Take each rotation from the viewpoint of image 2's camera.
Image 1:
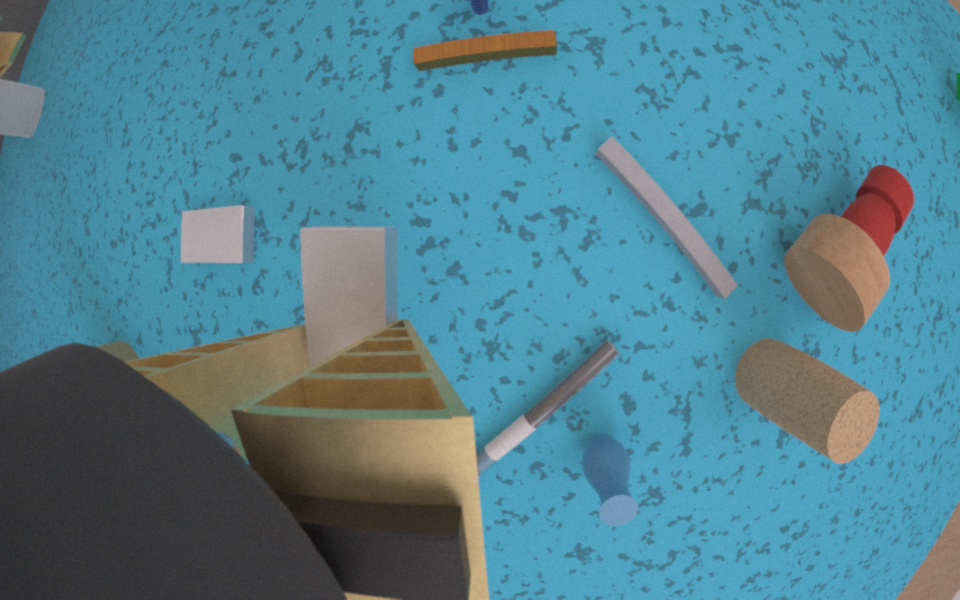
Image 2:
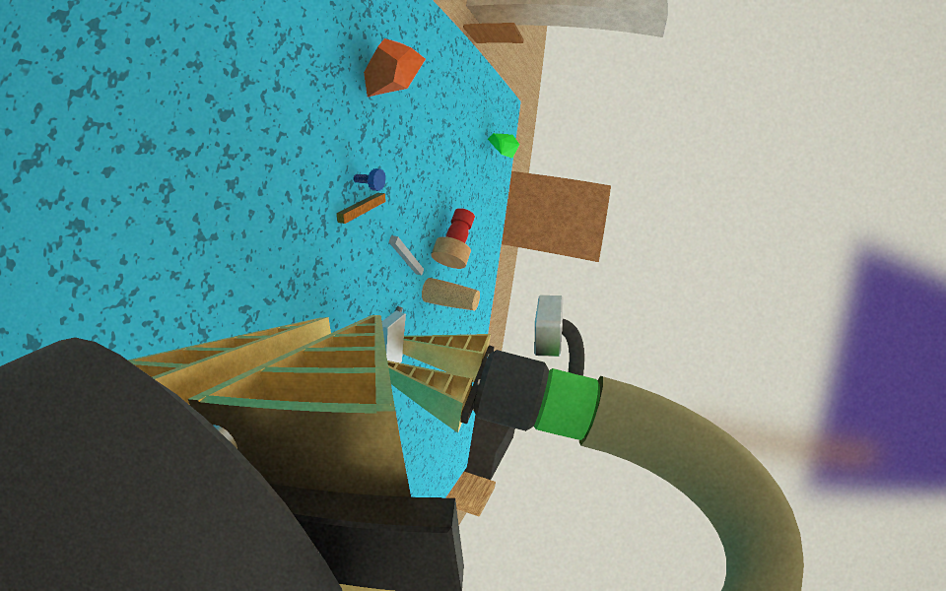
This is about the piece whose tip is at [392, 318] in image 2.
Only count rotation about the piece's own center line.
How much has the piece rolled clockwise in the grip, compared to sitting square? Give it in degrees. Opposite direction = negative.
7
